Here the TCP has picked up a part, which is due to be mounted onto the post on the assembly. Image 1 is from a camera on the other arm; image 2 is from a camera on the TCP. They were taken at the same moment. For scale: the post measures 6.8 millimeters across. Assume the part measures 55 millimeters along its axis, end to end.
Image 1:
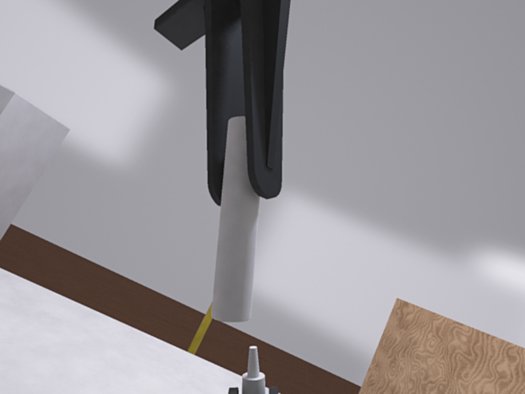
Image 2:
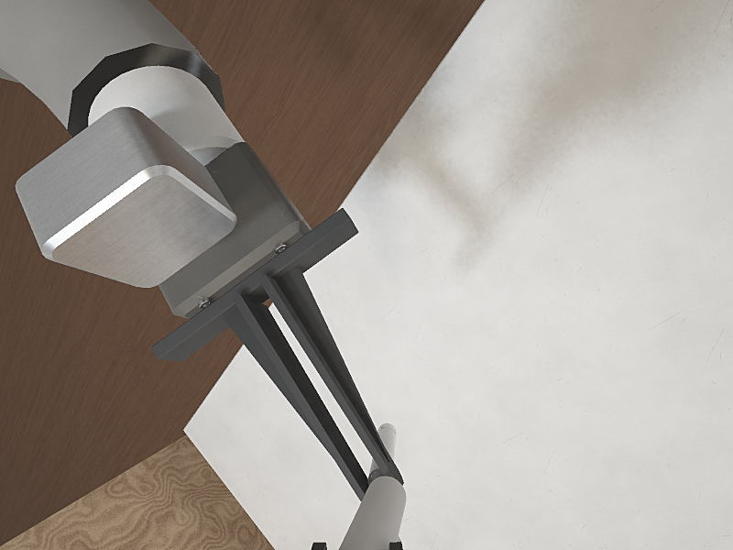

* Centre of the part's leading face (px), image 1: (231, 317)
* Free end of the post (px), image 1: (253, 347)
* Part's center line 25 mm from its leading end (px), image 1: (238, 224)
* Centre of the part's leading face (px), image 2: (386, 496)
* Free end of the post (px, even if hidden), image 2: (377, 505)
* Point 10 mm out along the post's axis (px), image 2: (375, 521)
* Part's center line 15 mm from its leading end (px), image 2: (377, 521)
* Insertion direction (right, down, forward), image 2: [0.08, 0.10, 0.99]
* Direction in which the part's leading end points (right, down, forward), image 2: [0.19, 0.10, 0.98]
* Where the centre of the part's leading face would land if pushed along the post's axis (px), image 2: (387, 484)
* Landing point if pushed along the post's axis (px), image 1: (230, 351)
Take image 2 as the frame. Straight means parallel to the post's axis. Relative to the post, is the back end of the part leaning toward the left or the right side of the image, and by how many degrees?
Toward the left side, 6 degrees
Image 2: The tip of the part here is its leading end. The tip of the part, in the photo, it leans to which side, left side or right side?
right
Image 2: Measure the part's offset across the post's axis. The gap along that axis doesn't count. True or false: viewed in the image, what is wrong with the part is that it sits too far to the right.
True
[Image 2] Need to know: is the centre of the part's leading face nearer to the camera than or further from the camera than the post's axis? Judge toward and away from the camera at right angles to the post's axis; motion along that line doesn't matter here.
Nearer
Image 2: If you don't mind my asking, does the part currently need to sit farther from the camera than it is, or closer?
farther
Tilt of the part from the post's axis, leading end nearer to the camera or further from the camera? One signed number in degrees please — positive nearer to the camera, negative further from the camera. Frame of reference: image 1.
-4
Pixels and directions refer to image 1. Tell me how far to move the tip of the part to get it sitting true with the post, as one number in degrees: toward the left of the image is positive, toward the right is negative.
-5°
